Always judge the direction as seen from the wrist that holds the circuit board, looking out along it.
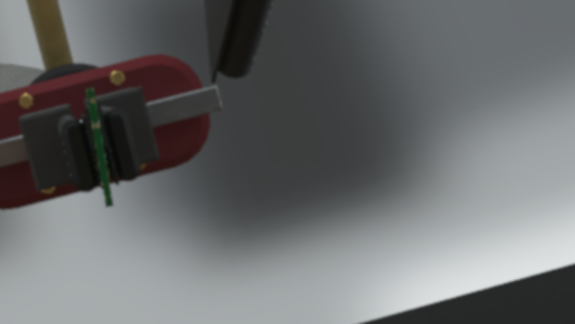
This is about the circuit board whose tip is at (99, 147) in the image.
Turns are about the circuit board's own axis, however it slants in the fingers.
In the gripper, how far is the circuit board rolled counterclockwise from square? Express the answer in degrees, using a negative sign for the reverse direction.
+5
